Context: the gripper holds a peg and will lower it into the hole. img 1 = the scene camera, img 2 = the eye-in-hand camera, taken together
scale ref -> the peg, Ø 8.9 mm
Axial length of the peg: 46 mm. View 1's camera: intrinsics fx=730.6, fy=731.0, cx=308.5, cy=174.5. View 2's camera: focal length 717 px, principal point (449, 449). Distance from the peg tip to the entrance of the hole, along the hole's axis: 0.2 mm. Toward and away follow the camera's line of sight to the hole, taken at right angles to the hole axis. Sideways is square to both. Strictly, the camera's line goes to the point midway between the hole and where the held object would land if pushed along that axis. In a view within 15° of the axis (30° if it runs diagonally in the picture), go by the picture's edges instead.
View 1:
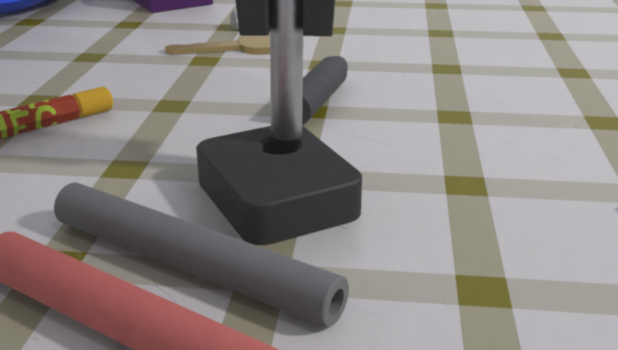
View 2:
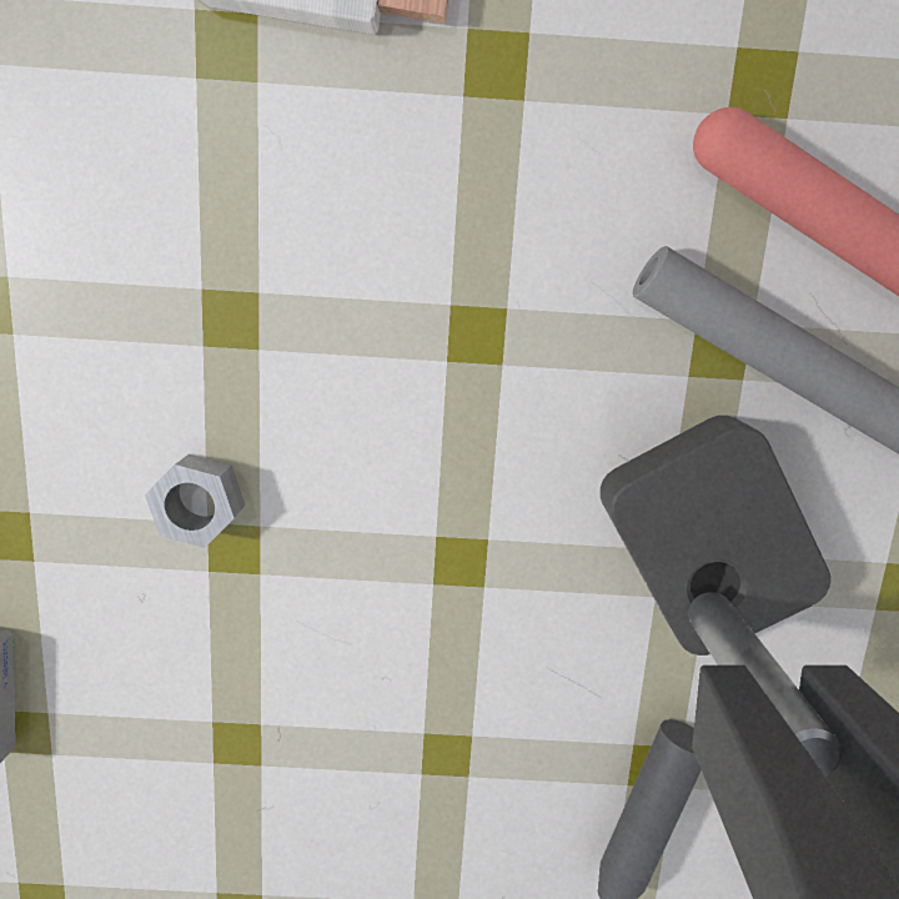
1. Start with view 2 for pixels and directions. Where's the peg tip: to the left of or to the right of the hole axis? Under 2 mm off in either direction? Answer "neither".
left

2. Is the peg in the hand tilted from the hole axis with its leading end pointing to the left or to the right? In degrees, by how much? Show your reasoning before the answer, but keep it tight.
Leading end at (708, 610)
30 mm back along its center line: (767, 693)
If it were straight, that would be at (771, 695)
The difference has a component of 2.3 px to the left
At about 6.1 px/mm, that's 2.3 / 6.1 = 0.4 mm
Its rear end leans asin(0.4 / 30) = 1° that way, so its leading end points to the right
Answer: right, 1 degree

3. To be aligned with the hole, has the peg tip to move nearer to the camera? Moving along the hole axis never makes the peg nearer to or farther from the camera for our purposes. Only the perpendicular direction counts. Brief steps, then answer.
View 2: leading end at (708, 610), hole at (717, 587)
View 1: leading end at (286, 136), hole at (280, 144)
Let g be the gap along the axis, d the offset away from view 2's camera, and s the offset to the right in view 2
s ≈ -4.2 mm
In view 2 it looks 2.6 mm out along the axis: 0.53 g + 0.85 d + 0.02 s = 2.6
In view 1 it looks 2.3 mm out along the axis: 0.91 g + 0.35 d - 0.23 s = 2.3
Solving: g = 0.3 mm, d = 3.0 mm
Answer: yes

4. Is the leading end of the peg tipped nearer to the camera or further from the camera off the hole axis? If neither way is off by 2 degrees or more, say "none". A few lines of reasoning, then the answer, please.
If it were straight, the peg would be seen about 33° from end-on
It's seen about 32° from end-on
Its rear end leans 33 - 32 = 1° nearer to the camera, so its leading end points further from the camera
Answer: none

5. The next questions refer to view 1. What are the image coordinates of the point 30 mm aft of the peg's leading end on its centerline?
(286, 34)

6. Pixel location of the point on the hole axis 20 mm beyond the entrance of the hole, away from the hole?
(278, 77)

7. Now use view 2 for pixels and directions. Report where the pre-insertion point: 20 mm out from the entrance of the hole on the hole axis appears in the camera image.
(757, 636)

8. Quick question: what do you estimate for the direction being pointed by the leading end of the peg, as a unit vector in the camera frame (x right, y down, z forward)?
[0.02, -0.25, 0.97]

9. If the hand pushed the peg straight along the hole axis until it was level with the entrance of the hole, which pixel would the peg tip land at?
(708, 609)

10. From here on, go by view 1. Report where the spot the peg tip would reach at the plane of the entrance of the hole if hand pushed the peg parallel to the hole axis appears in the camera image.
(286, 137)
